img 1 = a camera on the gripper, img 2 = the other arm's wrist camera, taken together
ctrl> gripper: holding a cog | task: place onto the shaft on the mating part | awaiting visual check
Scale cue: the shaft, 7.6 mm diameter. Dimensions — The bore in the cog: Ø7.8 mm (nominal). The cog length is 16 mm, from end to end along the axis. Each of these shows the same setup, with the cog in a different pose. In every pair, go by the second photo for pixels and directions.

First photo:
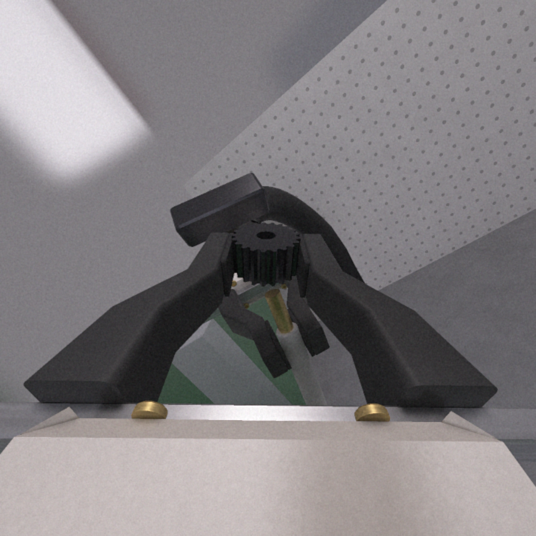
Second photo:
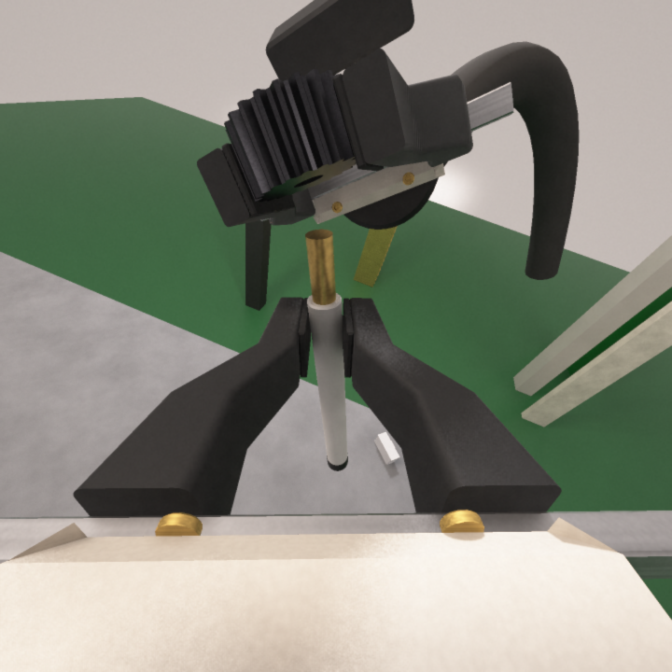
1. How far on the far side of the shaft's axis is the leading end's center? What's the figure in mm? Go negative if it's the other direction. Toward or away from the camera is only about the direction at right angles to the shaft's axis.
1

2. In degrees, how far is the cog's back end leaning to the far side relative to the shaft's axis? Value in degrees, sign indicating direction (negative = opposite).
18.5

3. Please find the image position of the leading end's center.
x=308, y=181

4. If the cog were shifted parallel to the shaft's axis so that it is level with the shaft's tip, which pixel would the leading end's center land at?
x=313, y=233

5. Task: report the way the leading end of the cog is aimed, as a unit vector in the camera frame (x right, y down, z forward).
[0.34, 0.87, 0.37]

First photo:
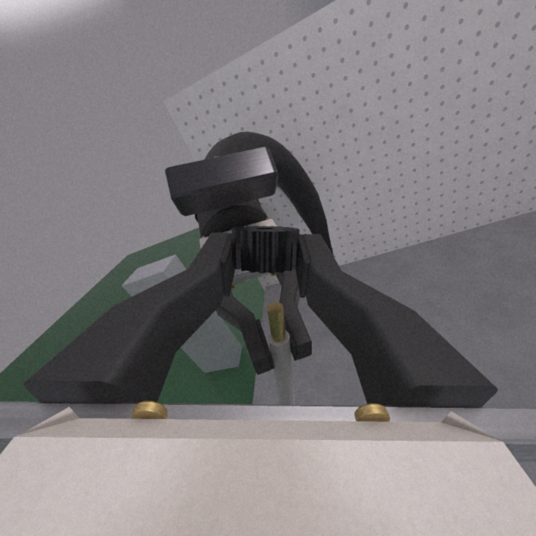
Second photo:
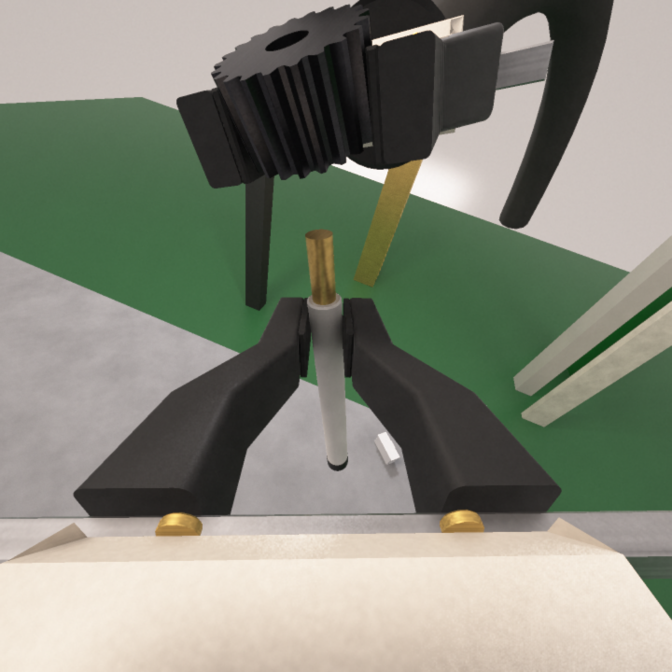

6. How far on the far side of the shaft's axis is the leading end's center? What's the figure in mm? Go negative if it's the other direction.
-5

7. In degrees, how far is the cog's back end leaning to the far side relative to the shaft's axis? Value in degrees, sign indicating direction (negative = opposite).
-17.1

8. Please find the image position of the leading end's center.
x=314, y=140

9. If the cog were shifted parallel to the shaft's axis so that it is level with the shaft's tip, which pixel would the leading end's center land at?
x=322, y=240

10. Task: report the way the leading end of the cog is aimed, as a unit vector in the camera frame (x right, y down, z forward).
[0.24, 0.51, 0.83]

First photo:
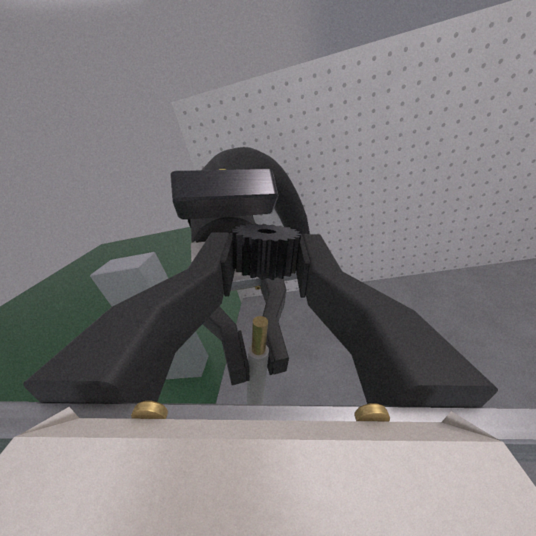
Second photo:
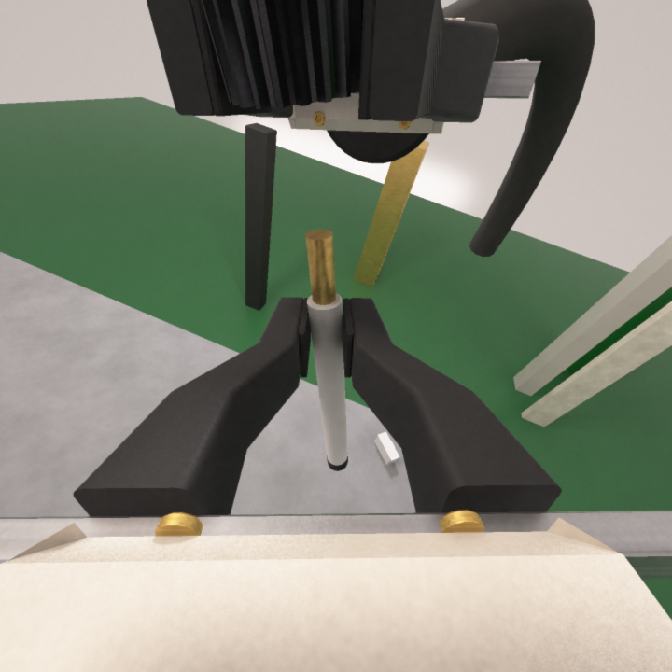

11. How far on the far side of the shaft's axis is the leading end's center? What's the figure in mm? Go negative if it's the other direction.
-3

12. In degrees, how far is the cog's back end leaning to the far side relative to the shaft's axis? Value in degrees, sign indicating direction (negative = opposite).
-8.3

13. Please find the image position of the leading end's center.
x=300, y=91

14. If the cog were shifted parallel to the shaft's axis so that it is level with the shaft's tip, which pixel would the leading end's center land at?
x=314, y=238

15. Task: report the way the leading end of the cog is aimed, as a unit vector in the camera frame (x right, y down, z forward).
[0.08, 0.66, 0.75]

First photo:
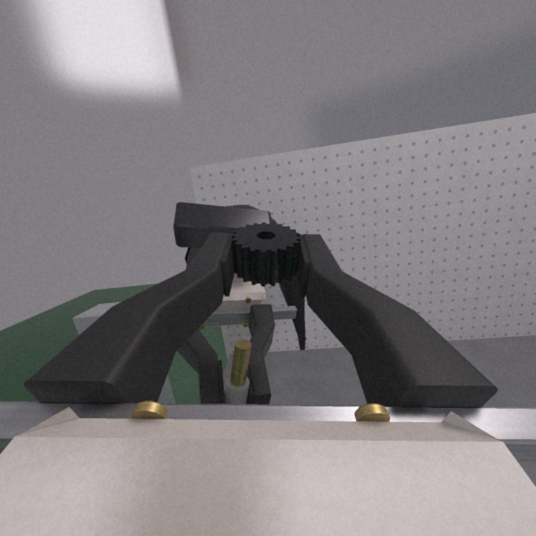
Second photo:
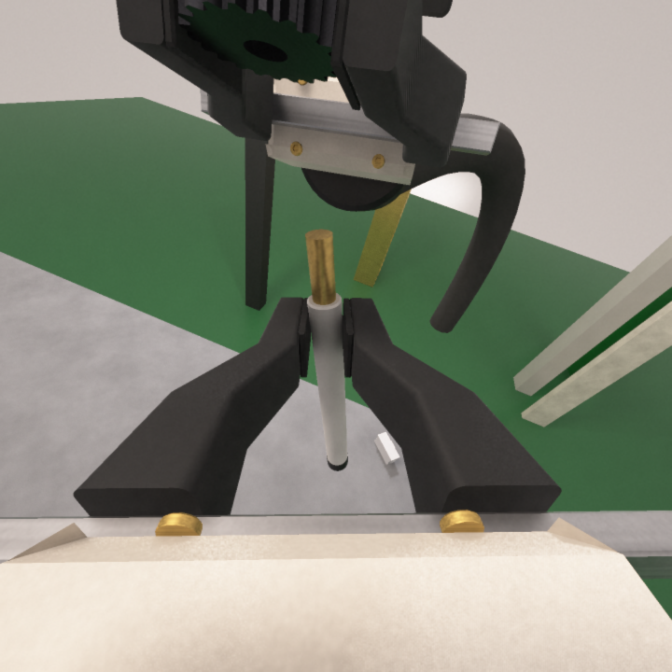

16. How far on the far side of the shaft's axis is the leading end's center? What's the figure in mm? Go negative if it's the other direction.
-5

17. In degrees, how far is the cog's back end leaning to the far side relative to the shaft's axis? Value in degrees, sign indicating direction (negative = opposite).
13.0

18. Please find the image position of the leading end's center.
x=265, y=51

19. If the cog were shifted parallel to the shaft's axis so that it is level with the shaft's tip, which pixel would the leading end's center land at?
x=293, y=243

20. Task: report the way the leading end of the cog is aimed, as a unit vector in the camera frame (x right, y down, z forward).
[-0.15, 0.89, 0.43]

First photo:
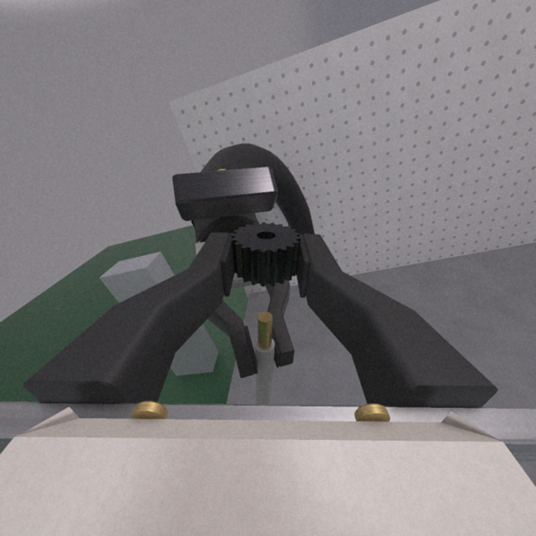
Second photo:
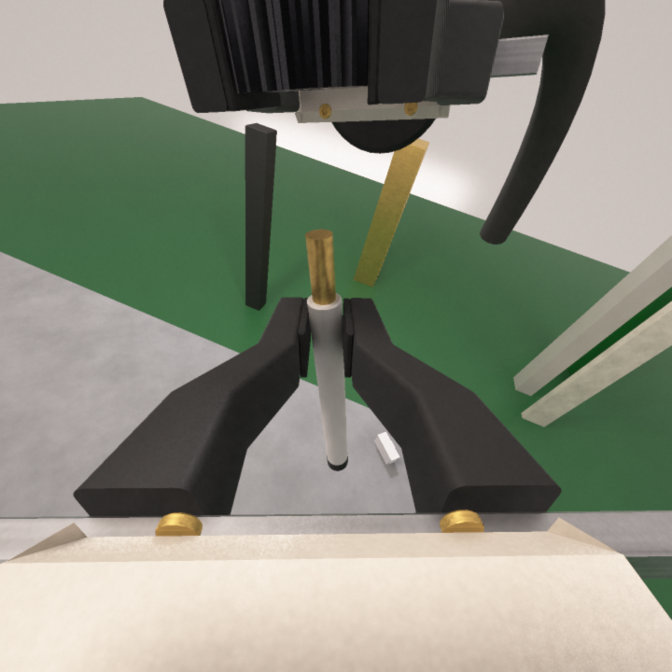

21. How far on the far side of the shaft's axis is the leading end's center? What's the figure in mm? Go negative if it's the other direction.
0

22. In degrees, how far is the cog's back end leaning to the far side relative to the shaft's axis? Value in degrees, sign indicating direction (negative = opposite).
0.0

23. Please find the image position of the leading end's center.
x=307, y=89

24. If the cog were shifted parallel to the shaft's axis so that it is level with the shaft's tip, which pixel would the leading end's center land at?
x=318, y=234

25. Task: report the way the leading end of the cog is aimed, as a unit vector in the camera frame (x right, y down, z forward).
[0.04, 0.76, 0.65]
